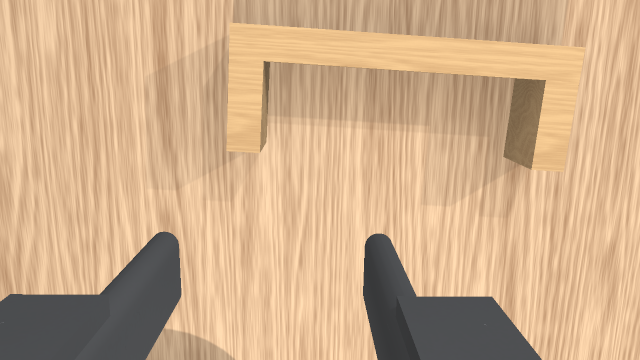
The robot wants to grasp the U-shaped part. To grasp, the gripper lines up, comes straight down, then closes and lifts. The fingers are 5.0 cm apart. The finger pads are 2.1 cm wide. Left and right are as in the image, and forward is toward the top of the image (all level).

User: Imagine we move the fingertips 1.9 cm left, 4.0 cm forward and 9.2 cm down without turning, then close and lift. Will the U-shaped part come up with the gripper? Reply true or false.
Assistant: false
